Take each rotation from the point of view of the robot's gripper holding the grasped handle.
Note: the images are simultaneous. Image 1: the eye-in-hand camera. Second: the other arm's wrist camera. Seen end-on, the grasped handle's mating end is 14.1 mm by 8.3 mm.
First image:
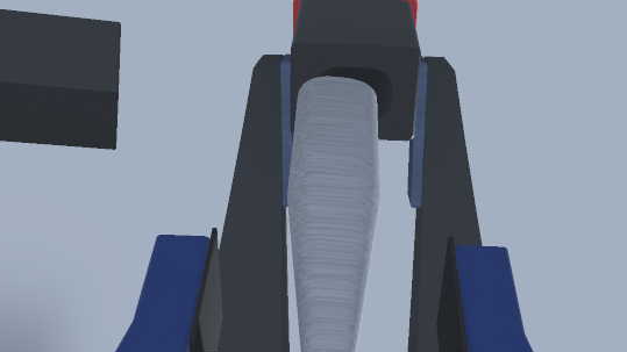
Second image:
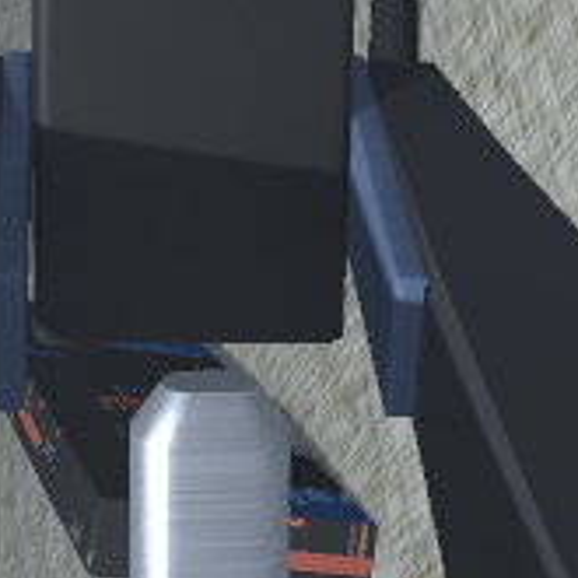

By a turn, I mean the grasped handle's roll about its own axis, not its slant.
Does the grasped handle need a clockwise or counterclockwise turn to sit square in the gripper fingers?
Counterclockwise

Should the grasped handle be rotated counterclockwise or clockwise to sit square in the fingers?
Counterclockwise
